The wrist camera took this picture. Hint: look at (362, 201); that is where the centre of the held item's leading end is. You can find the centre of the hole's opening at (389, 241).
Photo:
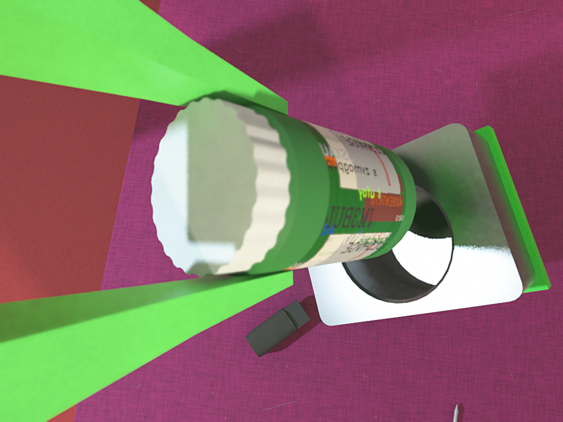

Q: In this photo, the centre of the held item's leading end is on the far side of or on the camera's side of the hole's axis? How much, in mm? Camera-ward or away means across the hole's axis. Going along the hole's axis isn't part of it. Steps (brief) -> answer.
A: Leading end at (362, 201), hole at (389, 241)
Gap along the axis ≈ 11.6 mm
Pushed straight in, it lands at (373, 201)
Its miss has a component of 13.4 px away from the camera
Scale that way ≈ 1.89 px/mm
Offset = 13.4 / 1.89 = 7.1 mm
So: 7.1 mm to the far side
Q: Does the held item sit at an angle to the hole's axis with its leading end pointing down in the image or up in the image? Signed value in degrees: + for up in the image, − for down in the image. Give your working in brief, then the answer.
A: Leading end at (362, 201)
50 mm back along its center line: (294, 195)
If it were straight, that would be at (297, 198)
The difference has a component of 2.9 px up in the image
At about 2.65 px/mm, that's 2.9 / 2.65 = 1.1 mm
Its tail end leans asin(1.1 / 50) = 1° that way, so its leading end points down in the image
So: -1
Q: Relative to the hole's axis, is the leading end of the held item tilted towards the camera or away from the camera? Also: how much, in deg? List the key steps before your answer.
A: Leading end at (362, 201)
50 mm back along its center line: (294, 195)
If it were straight, that would be at (297, 198)
The difference has a component of 2.6 px away from the camera
At about 2.09 px/mm, that's 2.6 / 2.09 = 1.2 mm
Its tail end leans asin(1.2 / 50) = 1° that way, so its leading end points towards the camera
So: 1 degree towards
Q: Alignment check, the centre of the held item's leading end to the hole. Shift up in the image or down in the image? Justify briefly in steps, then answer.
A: Leading end at (362, 201), hole at (389, 241)
Gap along the axis ≈ 11.6 mm
Pushed straight in, it lands at (373, 201)
Its miss has a component of 40.6 px up in the image
Scale that way ≈ 2.03 px/mm
Offset = 40.6 / 2.03 = 20.0 mm
So: Down
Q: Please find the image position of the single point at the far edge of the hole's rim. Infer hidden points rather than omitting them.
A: (339, 241)
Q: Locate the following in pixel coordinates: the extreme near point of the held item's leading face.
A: (413, 196)
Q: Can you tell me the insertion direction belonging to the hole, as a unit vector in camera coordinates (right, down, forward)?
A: [0.65, 0.00, 0.76]
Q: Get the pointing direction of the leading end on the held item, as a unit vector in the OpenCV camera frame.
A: [0.67, 0.02, 0.74]
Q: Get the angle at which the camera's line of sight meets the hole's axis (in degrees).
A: 25
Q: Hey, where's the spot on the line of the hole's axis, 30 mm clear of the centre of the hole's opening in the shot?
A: (358, 245)
